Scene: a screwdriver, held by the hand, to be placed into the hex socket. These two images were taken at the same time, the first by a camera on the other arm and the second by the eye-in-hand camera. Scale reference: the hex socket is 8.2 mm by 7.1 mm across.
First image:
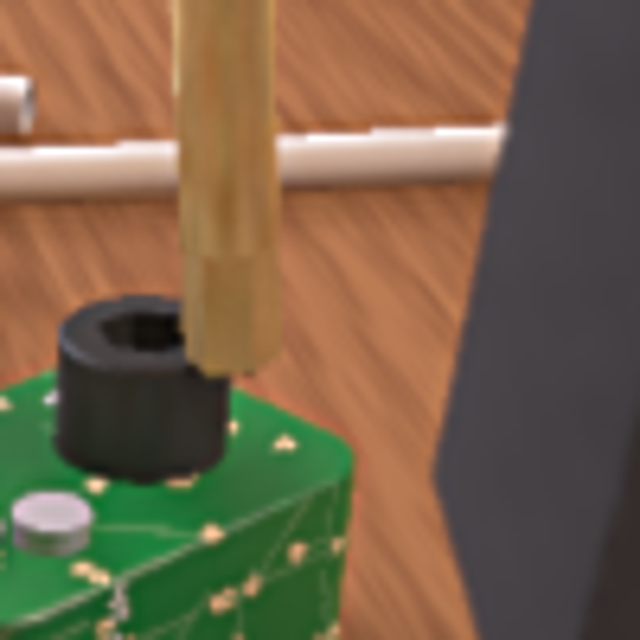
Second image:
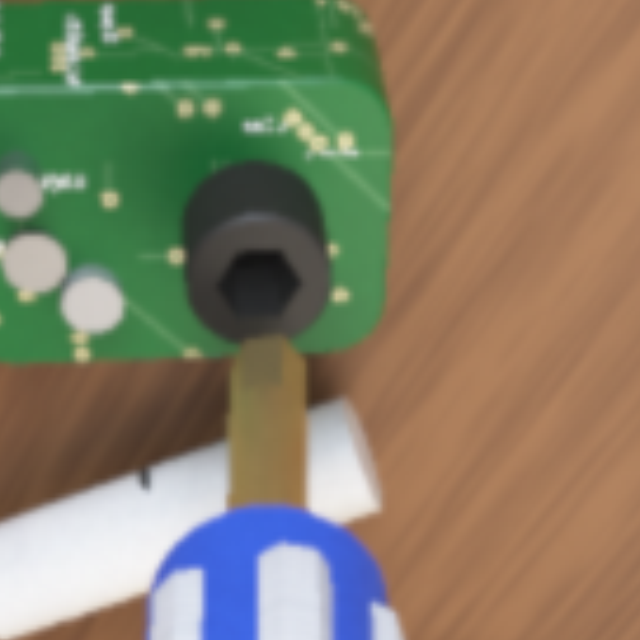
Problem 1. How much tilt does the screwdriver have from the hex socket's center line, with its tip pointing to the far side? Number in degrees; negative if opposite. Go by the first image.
0
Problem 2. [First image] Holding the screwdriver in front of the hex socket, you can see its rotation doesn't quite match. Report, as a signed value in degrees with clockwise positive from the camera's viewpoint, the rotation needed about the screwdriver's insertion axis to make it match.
+10 degrees
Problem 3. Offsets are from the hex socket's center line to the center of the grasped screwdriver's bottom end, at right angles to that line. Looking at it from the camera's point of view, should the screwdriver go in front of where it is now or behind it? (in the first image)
behind
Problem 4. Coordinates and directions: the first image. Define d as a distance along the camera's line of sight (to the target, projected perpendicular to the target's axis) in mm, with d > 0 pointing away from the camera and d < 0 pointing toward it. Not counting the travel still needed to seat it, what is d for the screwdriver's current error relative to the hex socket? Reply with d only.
-5.1
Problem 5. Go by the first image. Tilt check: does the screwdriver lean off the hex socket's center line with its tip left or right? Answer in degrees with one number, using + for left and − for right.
-6
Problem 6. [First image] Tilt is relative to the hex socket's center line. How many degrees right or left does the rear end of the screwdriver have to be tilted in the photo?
6° right.
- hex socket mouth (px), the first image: (146, 331)
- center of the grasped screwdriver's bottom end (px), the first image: (233, 359)
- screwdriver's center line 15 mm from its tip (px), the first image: (227, 174)
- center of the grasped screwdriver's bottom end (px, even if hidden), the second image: (268, 365)
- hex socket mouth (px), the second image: (259, 284)
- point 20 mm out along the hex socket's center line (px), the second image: (273, 410)
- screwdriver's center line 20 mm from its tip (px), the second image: (268, 478)
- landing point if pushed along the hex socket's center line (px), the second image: (267, 362)
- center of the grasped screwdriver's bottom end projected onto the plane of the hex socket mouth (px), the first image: (232, 364)
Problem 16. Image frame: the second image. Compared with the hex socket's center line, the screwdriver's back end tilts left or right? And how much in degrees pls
3° left
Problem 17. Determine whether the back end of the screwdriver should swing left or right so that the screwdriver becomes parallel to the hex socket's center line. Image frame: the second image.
right
